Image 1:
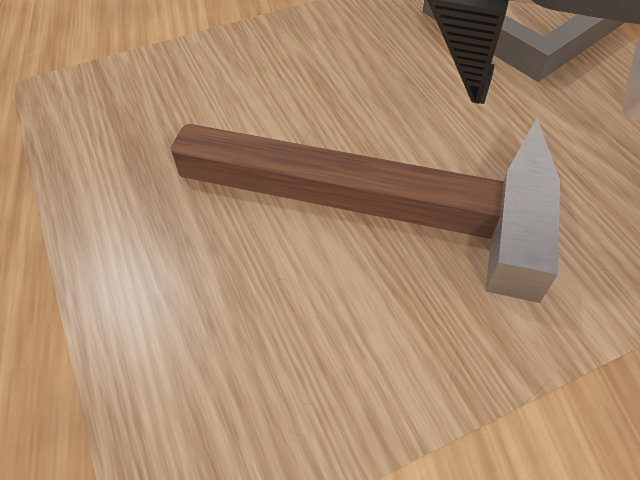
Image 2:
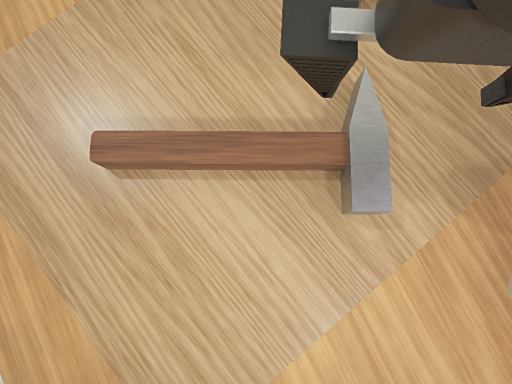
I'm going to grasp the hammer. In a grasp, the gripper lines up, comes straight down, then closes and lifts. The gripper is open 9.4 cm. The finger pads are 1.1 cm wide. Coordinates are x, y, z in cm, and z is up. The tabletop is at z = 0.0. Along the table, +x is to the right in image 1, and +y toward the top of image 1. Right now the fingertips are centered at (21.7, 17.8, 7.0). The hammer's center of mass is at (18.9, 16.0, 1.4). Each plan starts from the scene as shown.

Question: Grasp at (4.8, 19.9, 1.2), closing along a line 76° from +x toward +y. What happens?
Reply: It swings in the fingers, since they grip too far from its center of mass.

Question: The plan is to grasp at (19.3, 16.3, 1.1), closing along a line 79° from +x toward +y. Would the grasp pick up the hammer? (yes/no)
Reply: no

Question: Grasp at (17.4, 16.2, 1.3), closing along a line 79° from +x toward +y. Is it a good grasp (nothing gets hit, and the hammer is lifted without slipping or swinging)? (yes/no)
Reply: yes

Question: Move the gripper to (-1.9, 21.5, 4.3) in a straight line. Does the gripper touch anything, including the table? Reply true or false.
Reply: false

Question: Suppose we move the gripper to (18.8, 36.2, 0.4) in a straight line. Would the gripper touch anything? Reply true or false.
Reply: true
